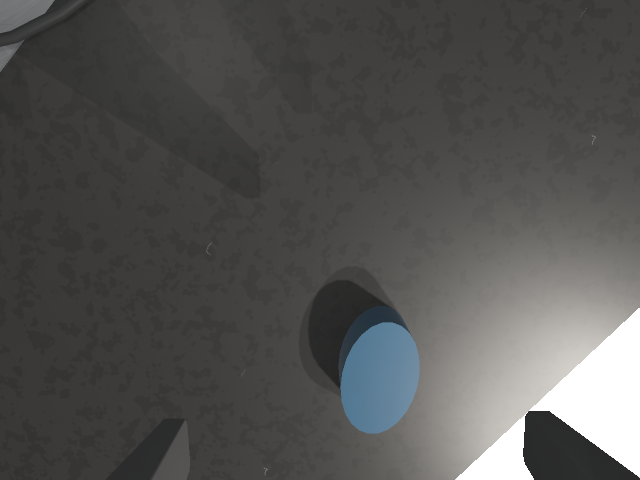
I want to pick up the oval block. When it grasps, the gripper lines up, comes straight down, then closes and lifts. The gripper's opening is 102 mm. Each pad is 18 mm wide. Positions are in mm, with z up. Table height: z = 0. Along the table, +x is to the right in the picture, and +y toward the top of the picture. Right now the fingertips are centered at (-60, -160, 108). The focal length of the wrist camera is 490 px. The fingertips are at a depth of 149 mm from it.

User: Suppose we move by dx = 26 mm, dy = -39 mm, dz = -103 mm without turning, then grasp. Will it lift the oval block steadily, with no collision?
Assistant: Yes.

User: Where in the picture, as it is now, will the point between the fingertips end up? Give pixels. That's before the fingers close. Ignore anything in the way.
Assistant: (389, 392)

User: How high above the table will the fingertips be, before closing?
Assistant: 5 mm

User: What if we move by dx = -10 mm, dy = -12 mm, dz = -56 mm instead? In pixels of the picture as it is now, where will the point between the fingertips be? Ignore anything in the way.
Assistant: (322, 387)

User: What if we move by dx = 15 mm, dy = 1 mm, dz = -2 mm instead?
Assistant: (403, 432)

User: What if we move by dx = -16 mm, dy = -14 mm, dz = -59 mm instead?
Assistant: (307, 388)

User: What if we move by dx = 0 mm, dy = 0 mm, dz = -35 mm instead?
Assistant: (349, 384)

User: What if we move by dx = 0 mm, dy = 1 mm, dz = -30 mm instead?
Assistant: (349, 388)

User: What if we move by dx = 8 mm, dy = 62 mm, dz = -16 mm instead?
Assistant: (379, 230)

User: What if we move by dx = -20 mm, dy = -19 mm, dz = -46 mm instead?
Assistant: (297, 416)
